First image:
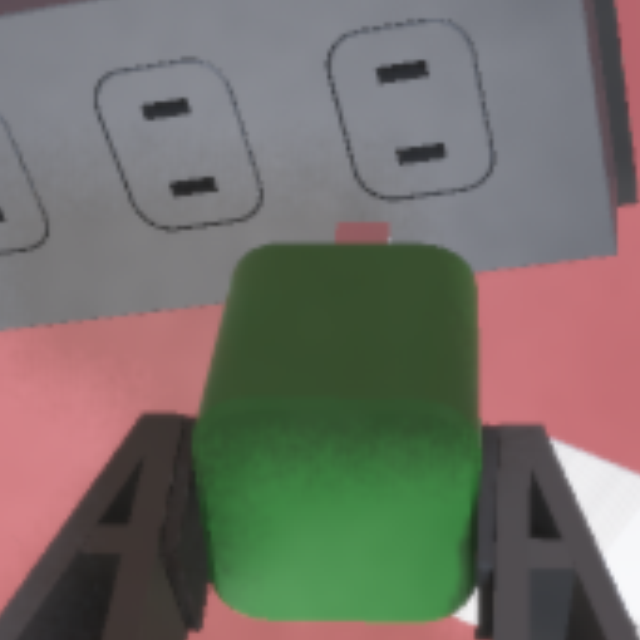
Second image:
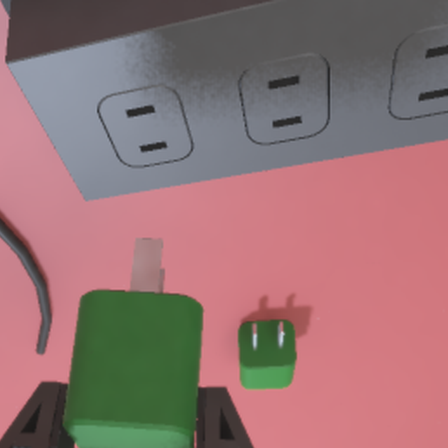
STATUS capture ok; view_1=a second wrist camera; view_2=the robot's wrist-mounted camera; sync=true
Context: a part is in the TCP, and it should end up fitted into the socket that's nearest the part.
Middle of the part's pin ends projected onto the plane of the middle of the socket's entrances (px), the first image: (404, 128)
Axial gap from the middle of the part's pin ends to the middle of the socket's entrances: 39 mm
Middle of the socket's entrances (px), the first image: (411, 113)
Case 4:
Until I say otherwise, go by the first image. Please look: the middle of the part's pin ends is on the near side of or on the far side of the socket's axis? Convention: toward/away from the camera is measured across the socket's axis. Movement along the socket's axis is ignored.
Far side
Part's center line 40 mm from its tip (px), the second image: (134, 414)
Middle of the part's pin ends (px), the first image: (365, 272)
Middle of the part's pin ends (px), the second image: (151, 254)
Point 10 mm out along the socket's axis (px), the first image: (403, 146)
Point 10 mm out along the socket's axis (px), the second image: (147, 161)
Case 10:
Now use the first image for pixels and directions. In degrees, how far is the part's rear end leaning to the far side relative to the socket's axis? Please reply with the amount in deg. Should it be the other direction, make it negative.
-3
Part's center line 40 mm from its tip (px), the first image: (343, 478)
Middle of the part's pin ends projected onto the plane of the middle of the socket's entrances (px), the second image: (151, 122)
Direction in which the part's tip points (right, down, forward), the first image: [0.02, -0.64, 0.77]
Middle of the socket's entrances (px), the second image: (147, 129)
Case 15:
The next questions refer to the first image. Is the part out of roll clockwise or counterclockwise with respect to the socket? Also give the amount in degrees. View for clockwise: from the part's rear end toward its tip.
Clockwise, 12°
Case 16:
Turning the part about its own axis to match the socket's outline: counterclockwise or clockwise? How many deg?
Counterclockwise, 12°
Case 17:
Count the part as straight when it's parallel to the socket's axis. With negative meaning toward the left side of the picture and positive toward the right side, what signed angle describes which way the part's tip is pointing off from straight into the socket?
-5°
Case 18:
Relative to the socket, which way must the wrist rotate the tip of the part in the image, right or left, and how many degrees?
Right, 5 degrees
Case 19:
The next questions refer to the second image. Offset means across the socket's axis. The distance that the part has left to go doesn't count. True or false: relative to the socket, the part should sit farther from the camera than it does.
True
